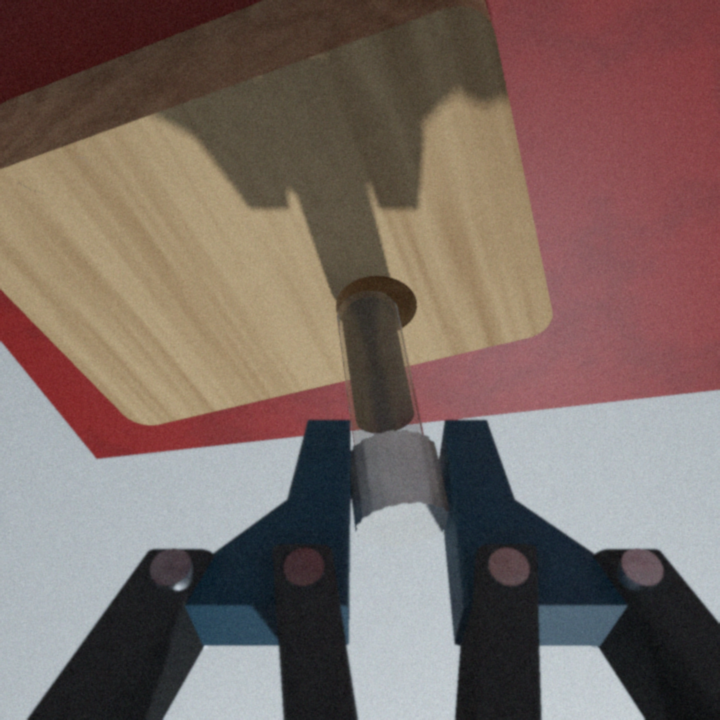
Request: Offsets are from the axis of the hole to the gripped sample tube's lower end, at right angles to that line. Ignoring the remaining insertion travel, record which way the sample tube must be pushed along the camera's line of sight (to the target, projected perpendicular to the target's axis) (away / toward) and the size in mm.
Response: Away, 1.4 mm

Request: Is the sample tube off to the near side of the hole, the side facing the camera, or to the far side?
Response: near

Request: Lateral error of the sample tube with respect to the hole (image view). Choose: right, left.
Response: Left

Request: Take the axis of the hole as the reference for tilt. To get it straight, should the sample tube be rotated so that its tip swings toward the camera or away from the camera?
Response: Away from the camera

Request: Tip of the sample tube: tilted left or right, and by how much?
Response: Left by 6.7°

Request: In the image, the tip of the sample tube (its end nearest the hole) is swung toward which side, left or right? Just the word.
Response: left
